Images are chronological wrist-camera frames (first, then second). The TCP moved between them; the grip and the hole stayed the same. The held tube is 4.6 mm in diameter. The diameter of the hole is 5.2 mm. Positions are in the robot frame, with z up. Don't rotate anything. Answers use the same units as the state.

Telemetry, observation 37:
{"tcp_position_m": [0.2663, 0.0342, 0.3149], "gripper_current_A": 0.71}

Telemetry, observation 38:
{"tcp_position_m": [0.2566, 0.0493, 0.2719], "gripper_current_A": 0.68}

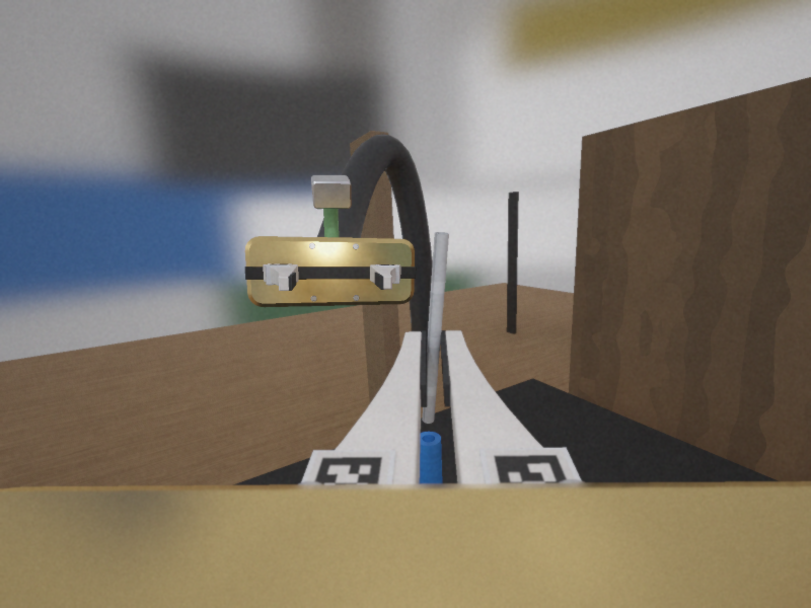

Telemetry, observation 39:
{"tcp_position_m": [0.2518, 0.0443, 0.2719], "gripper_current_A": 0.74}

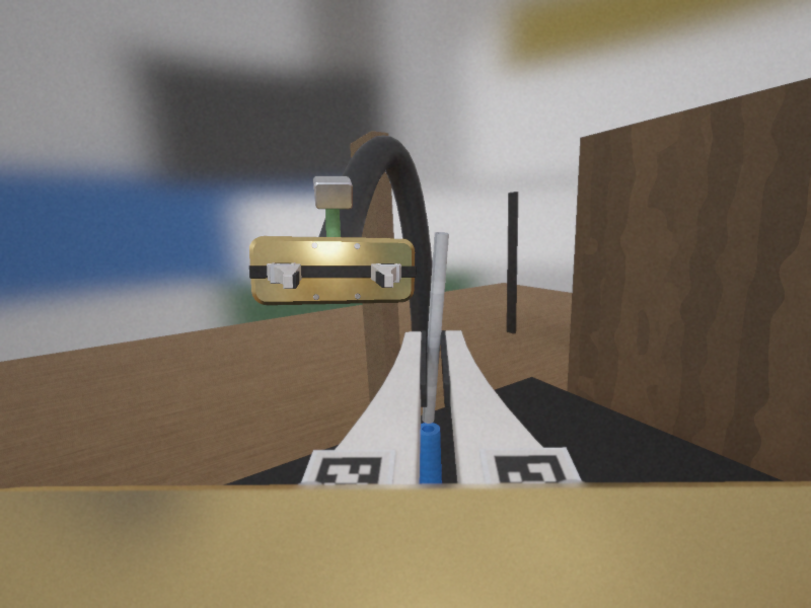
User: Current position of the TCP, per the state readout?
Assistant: [0.2518, 0.0443, 0.2719]

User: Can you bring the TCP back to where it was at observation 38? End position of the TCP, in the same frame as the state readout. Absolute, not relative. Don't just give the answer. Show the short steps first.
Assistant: Now at [0.2518, 0.0443, 0.2719]
Move by [0.0048, 0.0050, 0.0000]
x: 0.2518 + 0.0048 = 0.2566
y: 0.0443 + 0.0050 = 0.0493
z: 0.2719 + 0.0000 = 0.2719
So: [0.2566, 0.0493, 0.2719]
